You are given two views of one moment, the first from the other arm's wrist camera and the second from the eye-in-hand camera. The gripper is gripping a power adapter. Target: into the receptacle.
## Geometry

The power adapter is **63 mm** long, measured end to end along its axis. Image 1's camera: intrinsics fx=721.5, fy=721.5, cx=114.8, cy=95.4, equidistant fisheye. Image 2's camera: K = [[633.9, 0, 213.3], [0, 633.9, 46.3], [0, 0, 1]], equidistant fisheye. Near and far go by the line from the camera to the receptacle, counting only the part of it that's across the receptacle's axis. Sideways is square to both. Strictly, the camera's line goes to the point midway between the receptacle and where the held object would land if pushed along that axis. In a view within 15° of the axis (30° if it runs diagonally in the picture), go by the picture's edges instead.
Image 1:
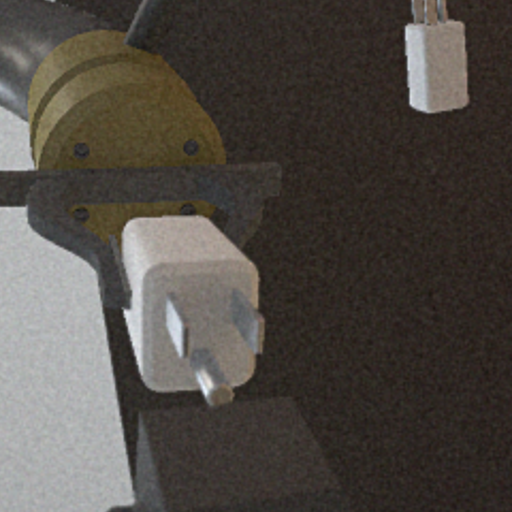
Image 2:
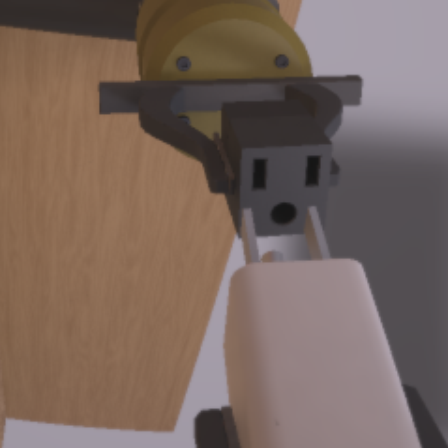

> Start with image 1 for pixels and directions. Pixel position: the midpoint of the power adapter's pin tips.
(222, 367)

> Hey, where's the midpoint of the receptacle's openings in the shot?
(209, 465)

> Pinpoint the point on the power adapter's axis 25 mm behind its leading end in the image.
(195, 318)

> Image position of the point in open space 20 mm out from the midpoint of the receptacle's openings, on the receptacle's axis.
(181, 385)

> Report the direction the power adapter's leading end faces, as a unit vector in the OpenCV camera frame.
[0.08, 0.04, -1.00]

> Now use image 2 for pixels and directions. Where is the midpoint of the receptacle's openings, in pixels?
(285, 192)

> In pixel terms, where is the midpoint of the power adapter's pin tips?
(274, 236)

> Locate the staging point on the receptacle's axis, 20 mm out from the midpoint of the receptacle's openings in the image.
(307, 237)

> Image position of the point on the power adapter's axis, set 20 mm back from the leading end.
(290, 313)

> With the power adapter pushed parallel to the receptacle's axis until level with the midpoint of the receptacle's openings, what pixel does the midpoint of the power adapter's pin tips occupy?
(254, 187)

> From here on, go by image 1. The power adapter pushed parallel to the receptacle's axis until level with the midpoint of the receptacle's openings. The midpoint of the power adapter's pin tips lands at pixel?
(259, 450)

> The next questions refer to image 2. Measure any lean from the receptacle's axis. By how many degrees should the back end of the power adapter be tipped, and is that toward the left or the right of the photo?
8°, toward the right.

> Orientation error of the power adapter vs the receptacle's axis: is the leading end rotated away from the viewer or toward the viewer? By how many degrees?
10° toward

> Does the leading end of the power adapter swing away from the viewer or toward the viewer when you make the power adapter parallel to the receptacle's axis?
Away

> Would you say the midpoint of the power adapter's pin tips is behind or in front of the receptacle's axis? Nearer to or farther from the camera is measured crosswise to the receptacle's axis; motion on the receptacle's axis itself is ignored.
In front

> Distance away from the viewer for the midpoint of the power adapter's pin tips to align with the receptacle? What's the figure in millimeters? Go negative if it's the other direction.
4.7

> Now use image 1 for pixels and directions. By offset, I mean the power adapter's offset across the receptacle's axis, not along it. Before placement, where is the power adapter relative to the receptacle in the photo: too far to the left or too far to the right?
It's too far to the right.

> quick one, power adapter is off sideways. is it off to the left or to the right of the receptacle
to the right
